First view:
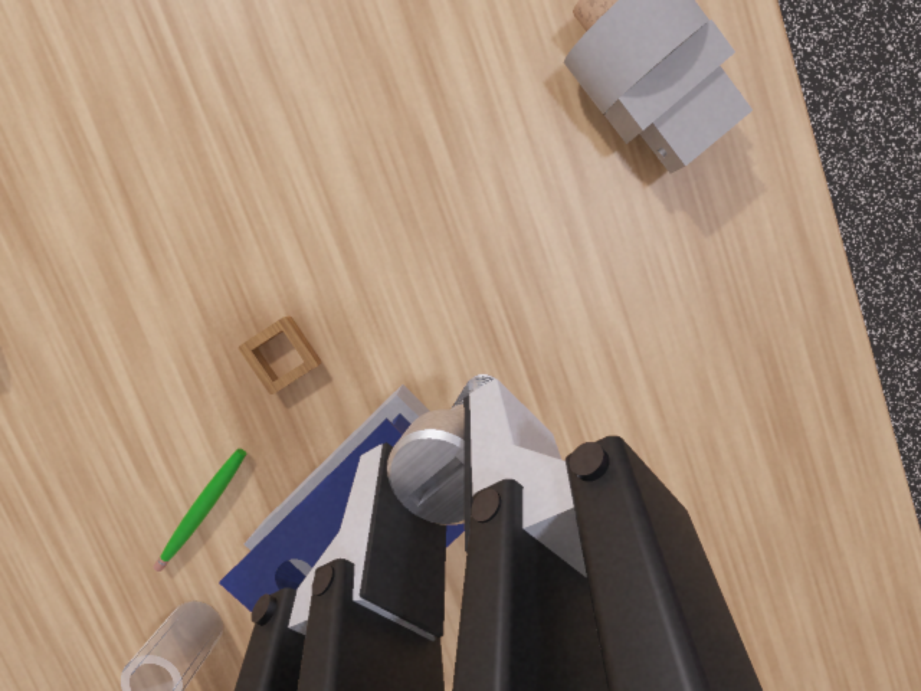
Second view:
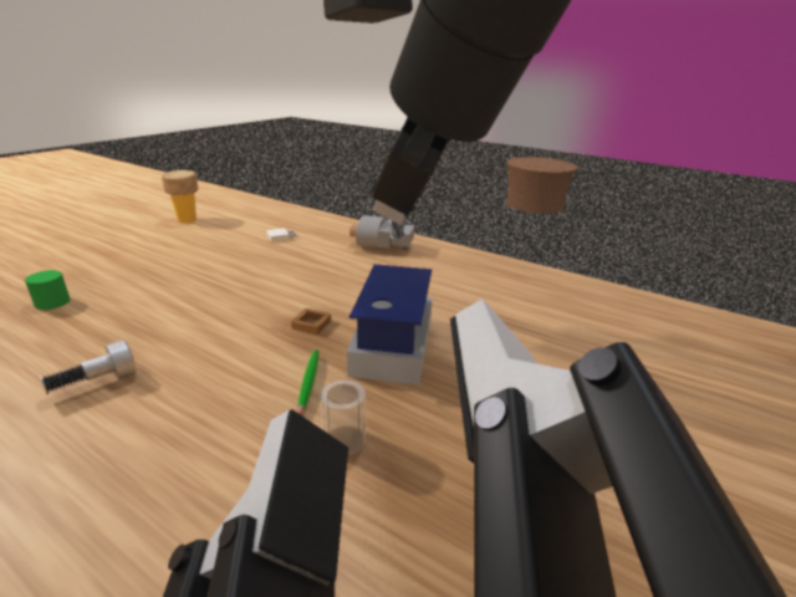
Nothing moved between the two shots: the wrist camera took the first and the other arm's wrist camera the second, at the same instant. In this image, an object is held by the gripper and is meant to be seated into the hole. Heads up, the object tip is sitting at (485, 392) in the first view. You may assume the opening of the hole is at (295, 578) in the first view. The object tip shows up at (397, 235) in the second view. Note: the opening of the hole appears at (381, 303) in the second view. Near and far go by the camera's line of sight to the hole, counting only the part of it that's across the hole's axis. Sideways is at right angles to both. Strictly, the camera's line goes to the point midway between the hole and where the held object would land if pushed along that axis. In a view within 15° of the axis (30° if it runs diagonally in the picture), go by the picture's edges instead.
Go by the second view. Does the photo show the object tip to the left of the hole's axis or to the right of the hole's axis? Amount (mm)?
Right, 8 mm
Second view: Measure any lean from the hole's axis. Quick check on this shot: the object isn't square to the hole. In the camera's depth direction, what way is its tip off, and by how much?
Away from the camera, 18.0°
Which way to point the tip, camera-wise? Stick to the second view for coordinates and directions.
Toward the camera.
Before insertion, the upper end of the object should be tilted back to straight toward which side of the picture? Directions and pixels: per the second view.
Right
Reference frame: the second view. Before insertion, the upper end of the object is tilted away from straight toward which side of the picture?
Left
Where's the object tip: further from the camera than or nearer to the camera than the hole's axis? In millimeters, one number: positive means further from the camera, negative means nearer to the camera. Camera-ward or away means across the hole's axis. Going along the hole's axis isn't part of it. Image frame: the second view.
75
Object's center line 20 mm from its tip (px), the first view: (464, 431)
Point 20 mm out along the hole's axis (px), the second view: (382, 269)
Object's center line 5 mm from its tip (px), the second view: (397, 229)
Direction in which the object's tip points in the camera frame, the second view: [0.06, 0.69, 0.72]
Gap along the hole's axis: 11 mm
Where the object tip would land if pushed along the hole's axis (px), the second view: (397, 250)
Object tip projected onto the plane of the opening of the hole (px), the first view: (483, 383)
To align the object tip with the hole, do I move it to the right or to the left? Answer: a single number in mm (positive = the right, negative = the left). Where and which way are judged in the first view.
-29
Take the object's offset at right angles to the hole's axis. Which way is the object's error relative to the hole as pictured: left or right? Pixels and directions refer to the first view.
Right
